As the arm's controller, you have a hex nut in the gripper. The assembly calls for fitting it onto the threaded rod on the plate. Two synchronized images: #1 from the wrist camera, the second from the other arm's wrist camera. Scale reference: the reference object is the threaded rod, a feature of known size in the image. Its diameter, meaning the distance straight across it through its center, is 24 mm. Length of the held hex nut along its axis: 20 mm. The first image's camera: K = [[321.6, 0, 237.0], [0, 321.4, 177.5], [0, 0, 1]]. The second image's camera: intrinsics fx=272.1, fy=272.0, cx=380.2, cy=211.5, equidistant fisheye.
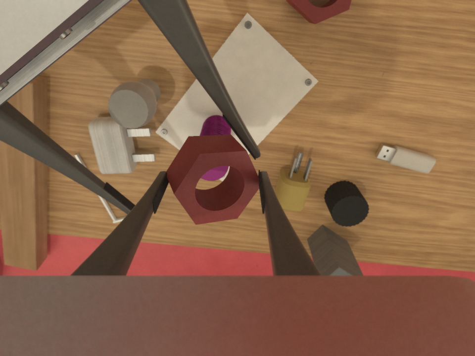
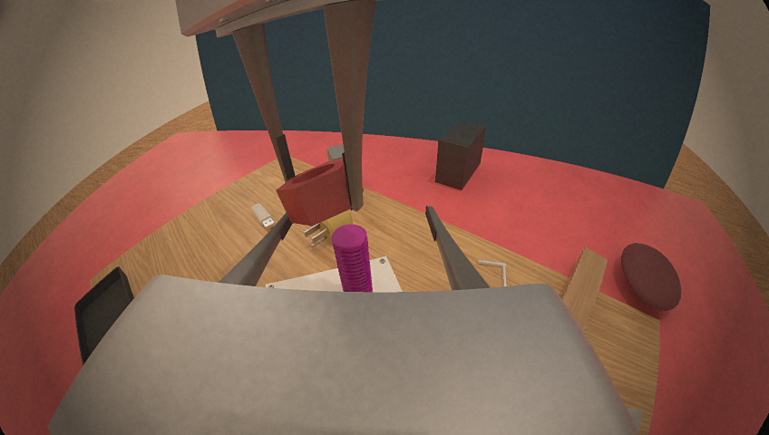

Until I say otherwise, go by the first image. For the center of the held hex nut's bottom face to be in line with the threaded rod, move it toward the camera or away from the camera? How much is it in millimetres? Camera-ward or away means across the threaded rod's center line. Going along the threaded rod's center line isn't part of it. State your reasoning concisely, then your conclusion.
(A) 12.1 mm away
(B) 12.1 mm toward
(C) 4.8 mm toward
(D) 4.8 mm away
The first image: leading end at [207, 169], threaded rod at [210, 165]
The second image: leading end at [327, 206], threaded rod at [349, 235]
Let g be the gap along the axis, d the offset away from the first image's camera, and s the offset to the right in the first image
s ≈ -1.1 mm
In the first image it looks 2.4 mm out along the axis: 0.44 g + 0.9 d + 0.01 s = 2.4
In the second image it looks 17.1 mm out along the axis: 0.74 g + 0.39 d + 0.55 s = 17.1
Solving: g = 30.3 mm, d = -12.1 mm
Answer: A
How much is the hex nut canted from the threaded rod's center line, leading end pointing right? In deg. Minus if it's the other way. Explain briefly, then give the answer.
Leading end at [207, 169]
20 mm back along its center line: [220, 188]
If it were straight, that would be at [203, 188]
The difference has a component of 16.1 px right
At about 2.12 px/mm, that's 16.1 / 2.12 = 7.6 mm
Its back end leans asin(7.6 / 20) = 22° that way, so its leading end points left
Answer: -22
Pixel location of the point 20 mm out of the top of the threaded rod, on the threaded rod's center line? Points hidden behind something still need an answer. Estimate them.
[207, 180]
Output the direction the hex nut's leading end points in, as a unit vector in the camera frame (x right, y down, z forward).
[-0.37, -0.48, 0.79]
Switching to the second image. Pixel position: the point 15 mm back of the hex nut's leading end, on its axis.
[317, 182]
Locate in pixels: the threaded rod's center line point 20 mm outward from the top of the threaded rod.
[345, 210]
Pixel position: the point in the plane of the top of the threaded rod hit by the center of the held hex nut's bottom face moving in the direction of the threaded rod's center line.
[335, 245]
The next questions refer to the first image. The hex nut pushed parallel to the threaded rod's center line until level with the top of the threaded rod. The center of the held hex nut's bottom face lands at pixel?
[211, 147]
